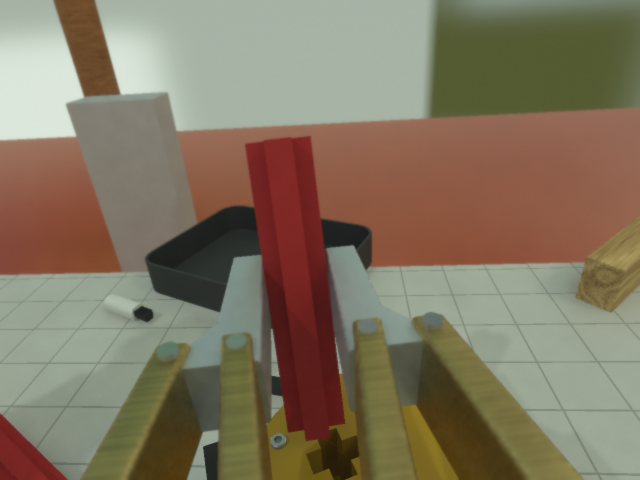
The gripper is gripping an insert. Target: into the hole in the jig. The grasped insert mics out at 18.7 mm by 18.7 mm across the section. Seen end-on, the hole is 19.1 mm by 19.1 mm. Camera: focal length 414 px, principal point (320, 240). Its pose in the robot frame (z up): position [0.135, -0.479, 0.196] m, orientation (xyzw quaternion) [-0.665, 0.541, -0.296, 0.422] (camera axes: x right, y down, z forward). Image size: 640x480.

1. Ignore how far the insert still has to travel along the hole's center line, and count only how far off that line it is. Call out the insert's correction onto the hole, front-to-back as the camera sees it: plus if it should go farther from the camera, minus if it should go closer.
-2.1 mm
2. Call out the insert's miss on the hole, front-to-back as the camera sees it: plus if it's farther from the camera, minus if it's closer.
+2.1 mm
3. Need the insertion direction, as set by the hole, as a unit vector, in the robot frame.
[0.00, 0.00, -1.00]
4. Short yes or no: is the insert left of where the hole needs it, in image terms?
Yes
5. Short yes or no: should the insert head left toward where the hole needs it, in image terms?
No
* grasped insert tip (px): (315, 421)
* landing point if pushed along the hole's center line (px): (318, 450)
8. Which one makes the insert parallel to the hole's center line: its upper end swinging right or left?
right
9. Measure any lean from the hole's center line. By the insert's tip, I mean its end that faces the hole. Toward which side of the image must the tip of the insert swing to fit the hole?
Left
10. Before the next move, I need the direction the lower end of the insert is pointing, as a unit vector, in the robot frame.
[-0.27, -0.13, -0.95]
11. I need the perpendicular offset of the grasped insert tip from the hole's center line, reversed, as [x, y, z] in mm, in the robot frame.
[-0.3, -6.1, 0.0]
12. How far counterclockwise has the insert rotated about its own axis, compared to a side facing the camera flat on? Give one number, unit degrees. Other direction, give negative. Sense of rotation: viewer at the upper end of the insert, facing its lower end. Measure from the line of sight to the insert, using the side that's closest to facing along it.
-1
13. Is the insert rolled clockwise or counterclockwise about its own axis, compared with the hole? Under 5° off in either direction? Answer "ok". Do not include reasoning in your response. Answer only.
clockwise
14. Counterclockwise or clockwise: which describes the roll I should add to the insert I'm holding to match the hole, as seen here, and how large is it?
Counterclockwise, 14°.
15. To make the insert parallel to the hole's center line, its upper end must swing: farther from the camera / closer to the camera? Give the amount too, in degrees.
17° closer
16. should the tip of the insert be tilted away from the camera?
yes
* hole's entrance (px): (335, 454)
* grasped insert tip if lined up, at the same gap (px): (333, 424)
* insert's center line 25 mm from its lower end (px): (306, 351)
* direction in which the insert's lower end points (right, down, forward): [0.12, 0.98, 0.18]
